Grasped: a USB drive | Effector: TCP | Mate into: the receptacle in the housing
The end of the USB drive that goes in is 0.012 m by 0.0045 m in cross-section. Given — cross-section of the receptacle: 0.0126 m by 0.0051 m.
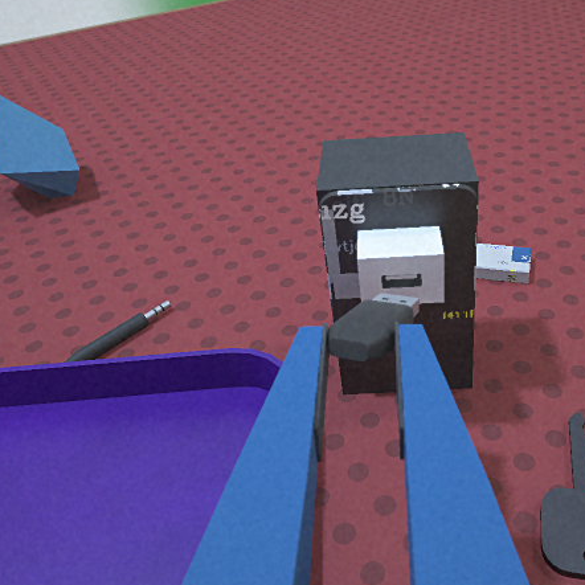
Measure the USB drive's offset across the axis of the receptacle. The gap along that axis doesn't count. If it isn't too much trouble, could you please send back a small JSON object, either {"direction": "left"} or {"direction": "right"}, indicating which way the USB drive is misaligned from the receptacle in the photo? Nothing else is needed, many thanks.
{"direction": "left"}
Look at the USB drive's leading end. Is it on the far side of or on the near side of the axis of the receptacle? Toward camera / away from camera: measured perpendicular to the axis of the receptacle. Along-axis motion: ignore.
Near side
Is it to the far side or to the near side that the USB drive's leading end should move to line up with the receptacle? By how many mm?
Far side, 1 mm
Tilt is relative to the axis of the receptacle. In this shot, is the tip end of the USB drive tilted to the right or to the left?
It's tilted to the right.
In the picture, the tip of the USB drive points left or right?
right
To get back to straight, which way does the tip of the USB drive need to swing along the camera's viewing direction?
Toward the camera
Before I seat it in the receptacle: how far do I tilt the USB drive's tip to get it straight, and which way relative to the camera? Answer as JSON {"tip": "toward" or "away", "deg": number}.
{"tip": "toward", "deg": 25}
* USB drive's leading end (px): (399, 302)
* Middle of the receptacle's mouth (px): (401, 281)
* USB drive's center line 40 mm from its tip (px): (350, 347)
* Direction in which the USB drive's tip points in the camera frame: [0.31, -0.16, 0.94]
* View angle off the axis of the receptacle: 38 degrees
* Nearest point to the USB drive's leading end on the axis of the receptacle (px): (403, 306)
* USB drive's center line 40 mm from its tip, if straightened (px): (406, 409)
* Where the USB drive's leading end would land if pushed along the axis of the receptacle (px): (398, 277)
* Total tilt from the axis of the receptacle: 30 degrees
